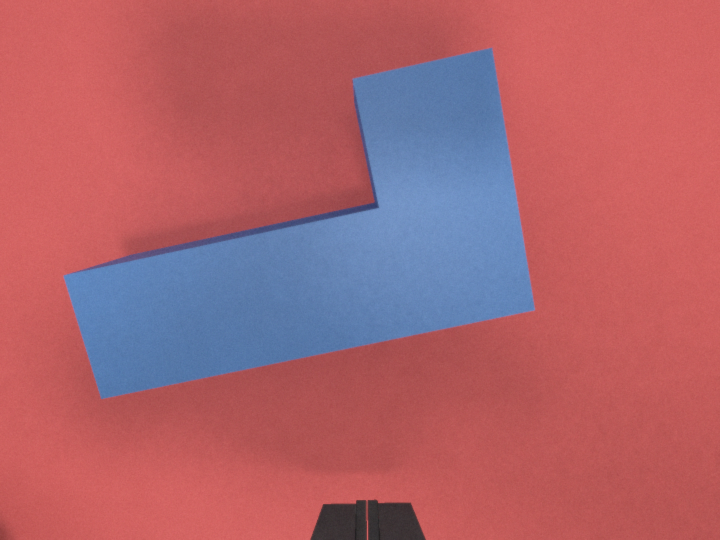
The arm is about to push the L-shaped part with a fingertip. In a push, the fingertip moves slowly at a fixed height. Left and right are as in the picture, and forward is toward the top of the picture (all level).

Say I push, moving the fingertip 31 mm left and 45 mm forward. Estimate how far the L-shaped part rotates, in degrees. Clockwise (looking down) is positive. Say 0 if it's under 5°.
25
